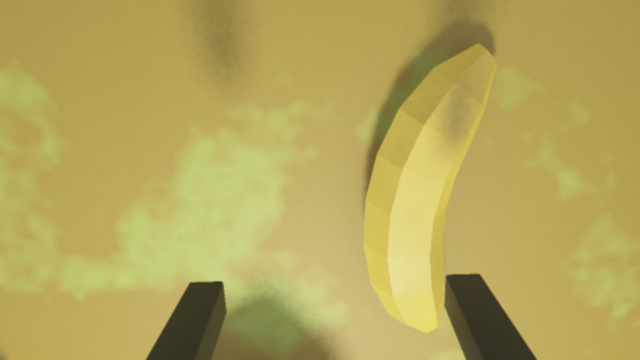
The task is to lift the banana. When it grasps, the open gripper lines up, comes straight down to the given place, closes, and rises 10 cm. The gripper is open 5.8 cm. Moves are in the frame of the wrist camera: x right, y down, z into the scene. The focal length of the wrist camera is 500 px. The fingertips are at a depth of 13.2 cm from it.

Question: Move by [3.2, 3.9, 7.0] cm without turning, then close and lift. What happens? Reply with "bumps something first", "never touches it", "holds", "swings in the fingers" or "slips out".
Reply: never touches it

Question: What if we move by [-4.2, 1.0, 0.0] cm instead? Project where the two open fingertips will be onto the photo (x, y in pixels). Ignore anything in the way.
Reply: [68, 335] and [286, 329]

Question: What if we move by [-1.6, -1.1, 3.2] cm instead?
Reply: [195, 241] and [371, 235]
